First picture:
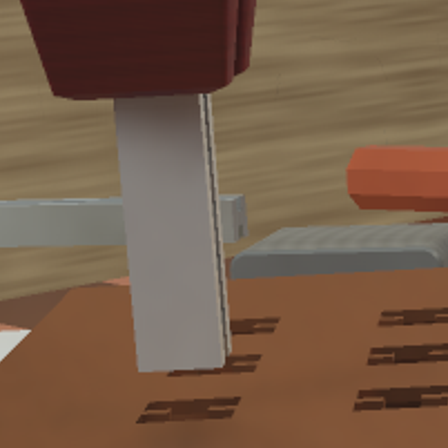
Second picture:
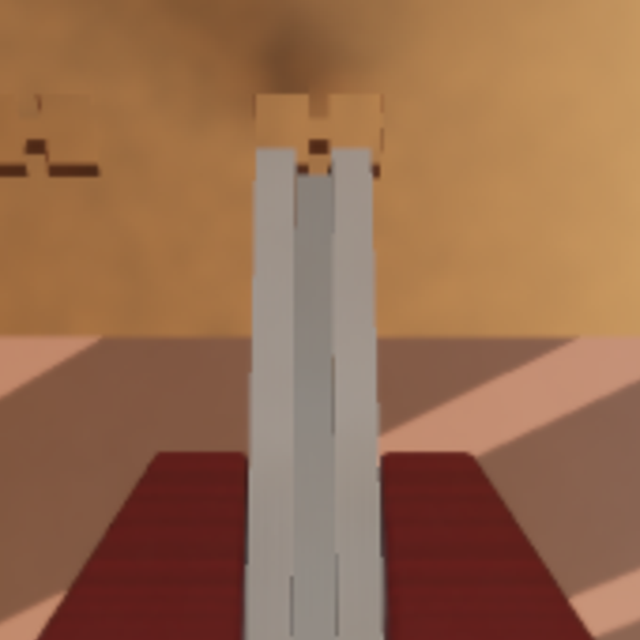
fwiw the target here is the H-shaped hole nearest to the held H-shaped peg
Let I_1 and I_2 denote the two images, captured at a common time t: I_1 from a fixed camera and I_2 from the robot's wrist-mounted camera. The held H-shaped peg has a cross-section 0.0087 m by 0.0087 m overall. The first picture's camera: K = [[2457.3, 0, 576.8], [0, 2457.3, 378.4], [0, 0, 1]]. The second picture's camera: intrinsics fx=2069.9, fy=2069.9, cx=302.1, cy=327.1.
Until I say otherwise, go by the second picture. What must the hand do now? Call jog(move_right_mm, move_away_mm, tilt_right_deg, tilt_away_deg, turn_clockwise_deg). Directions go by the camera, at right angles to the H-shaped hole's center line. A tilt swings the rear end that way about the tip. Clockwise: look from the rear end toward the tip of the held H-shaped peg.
jog(0.4, 0.0, 0, 0, 0)
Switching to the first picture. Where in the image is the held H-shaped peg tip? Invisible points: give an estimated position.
(185,361)
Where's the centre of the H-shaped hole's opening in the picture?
(189,409)
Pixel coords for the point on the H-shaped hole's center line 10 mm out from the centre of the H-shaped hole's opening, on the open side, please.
(181,316)
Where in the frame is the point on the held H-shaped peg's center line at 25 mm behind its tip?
(164,123)
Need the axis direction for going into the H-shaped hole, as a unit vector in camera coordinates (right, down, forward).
[0.05, 0.98, 0.22]
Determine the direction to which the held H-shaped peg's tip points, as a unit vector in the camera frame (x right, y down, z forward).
[0.05, 0.98, 0.22]
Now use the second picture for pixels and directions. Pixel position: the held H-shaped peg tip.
(313,186)
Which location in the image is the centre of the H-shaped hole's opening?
(318,136)
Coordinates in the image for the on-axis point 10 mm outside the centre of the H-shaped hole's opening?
(319,236)
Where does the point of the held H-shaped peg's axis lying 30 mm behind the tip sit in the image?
(313,523)
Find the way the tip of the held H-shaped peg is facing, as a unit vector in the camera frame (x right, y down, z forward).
[0.00, -0.80, 0.60]
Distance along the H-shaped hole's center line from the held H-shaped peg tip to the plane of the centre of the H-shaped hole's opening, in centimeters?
0.51 cm
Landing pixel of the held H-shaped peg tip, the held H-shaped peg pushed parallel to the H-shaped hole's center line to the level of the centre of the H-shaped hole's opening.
(313,136)
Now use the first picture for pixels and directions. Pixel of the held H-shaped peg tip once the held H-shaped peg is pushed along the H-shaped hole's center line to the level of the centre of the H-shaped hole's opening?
(190,408)
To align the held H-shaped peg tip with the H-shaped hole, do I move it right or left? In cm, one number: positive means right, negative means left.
-0.01
